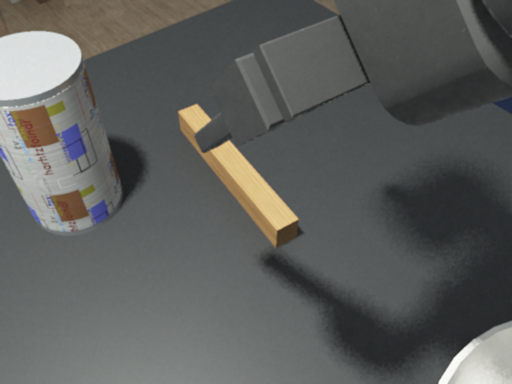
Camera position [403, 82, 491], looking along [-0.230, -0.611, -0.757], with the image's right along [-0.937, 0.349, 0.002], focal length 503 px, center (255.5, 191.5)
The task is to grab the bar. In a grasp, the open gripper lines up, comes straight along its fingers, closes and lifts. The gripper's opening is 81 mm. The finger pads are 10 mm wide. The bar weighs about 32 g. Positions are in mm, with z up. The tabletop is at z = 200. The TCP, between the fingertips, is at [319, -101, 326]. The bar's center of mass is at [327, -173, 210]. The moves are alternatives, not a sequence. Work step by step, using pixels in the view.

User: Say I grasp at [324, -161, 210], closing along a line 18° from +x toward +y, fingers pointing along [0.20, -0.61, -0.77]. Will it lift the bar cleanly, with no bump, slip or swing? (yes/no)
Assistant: Open fingertips: [196, 205] and [282, 156]
Their height above the table: 10 mm
Way in: clear.
The fingers overlap it by 18 mm from their tips.
Width at the pads: 18 mm
Once gripped, the pads press on it head-on.
Weight: about 32 g
Center of mass: [232, 169]
The pads can hold that.
Answer: yes

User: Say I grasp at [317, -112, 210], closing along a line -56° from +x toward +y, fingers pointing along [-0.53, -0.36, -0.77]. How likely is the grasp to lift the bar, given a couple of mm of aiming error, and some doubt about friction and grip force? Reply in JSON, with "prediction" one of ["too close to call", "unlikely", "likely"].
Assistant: Open fingertips: [228, 199] and [324, 253]
Their height above the table: 10 mm
Way in: clear.
The fingers overlap it by 14 mm from their tips.
They meet a corner or a slope.
That's too steep for friction to hold.
Answer: {"prediction": "unlikely"}

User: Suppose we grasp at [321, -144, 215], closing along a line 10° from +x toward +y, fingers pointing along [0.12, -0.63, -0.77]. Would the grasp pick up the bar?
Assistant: Open fingertips: [203, 211] and [299, 169]
Their height above the table: 15 mm
Way in: clear.
The fingers overlap it by 12 mm from their tips.
Width at the pads: 17 mm
Once gripped, the pads press on it head-on.
Weight: about 32 g
Center of mass: [232, 169]
The pads can hold that.
Answer: Yes.

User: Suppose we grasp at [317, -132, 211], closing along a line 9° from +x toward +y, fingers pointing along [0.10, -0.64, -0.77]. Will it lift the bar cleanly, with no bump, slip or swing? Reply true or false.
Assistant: Open fingertips: [212, 226] and [310, 184]
Their height above the table: 11 mm
Way in: clear.
The fingers overlap it by 17 mm from their tips.
Width at the pads: 18 mm
Once gripped, the pads press on it head-on.
Weight: about 32 g
Center of mass: [232, 169]
The pads can hold that.
Answer: true
